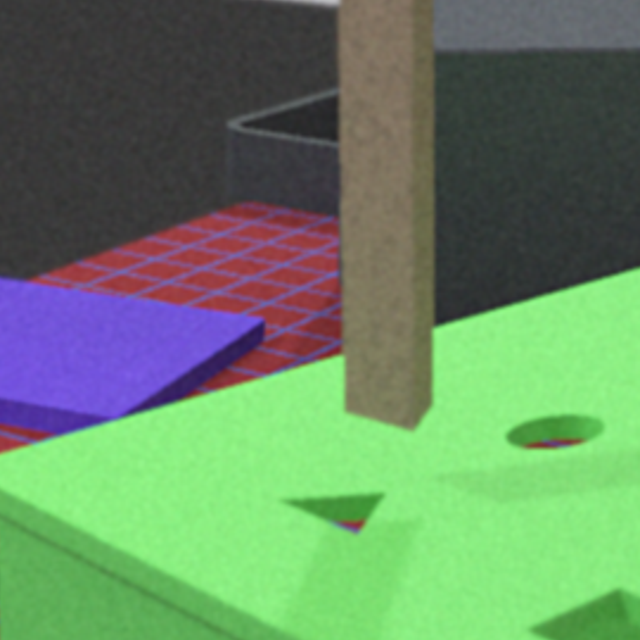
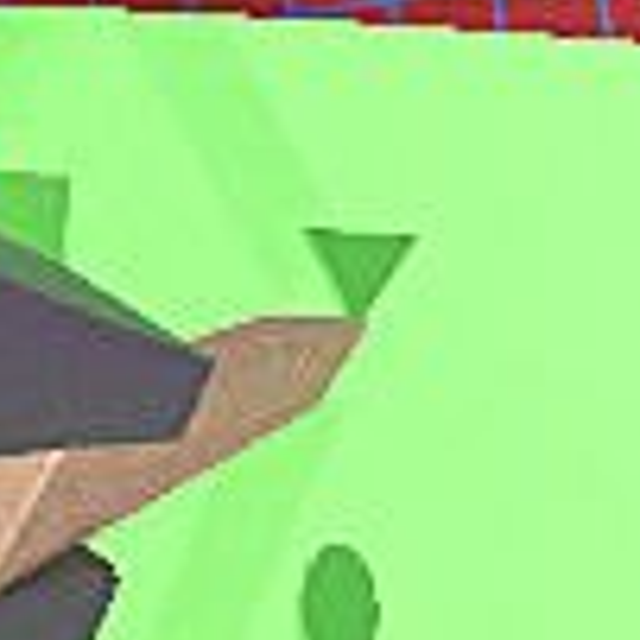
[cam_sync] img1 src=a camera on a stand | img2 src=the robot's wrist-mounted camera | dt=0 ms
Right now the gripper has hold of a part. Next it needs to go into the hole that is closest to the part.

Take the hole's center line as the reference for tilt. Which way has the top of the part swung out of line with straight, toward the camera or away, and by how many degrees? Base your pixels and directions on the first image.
Away from the camera, 3°
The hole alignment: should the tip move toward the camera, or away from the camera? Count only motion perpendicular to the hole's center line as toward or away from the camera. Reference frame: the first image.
toward
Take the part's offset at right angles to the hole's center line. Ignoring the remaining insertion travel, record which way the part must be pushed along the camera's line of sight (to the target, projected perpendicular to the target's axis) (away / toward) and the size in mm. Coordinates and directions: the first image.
Toward, 4.4 mm
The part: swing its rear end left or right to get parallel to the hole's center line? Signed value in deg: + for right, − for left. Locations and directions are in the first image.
2
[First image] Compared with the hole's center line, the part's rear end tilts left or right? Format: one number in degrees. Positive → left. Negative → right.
2
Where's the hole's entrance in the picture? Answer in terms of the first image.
[340, 508]
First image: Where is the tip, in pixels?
[397, 416]
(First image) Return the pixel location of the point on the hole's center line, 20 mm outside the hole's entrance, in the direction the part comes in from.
[345, 315]
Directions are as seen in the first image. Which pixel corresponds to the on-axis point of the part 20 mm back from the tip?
[396, 218]
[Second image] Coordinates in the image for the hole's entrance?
[356, 267]
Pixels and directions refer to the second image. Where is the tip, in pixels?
[320, 346]
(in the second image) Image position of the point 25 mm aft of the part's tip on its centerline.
[254, 375]
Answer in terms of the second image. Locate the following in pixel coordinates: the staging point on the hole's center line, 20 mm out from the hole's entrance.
[296, 275]
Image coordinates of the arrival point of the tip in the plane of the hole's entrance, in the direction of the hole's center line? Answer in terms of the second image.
[344, 340]
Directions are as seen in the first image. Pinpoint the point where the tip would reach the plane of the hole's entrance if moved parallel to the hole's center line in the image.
[394, 493]
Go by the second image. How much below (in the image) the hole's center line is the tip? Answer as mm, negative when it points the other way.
6.4
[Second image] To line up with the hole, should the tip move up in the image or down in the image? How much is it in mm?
6.4 mm up
